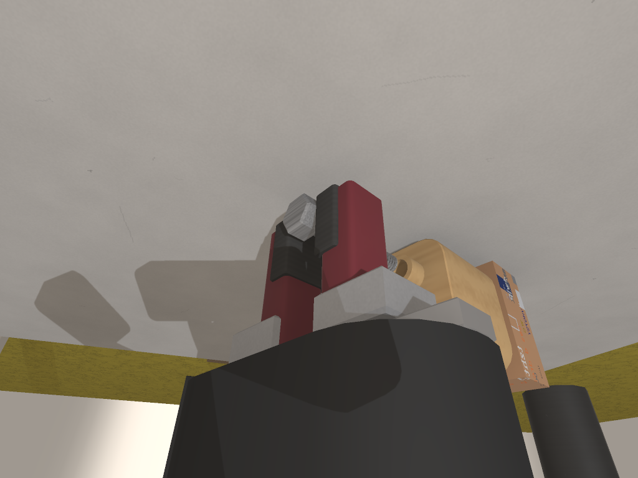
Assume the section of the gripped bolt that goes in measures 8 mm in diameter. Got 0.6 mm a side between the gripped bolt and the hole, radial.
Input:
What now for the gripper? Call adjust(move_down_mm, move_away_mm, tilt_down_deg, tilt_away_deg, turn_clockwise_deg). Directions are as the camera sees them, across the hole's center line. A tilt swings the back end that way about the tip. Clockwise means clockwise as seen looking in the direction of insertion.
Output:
adjust(0.1, -0.1, 0, 0, 0)

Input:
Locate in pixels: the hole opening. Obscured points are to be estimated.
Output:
(398, 269)

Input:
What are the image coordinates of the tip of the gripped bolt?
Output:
(390, 265)

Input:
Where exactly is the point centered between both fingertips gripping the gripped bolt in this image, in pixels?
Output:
(322, 217)

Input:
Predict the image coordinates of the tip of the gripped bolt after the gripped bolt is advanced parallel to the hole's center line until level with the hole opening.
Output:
(398, 269)
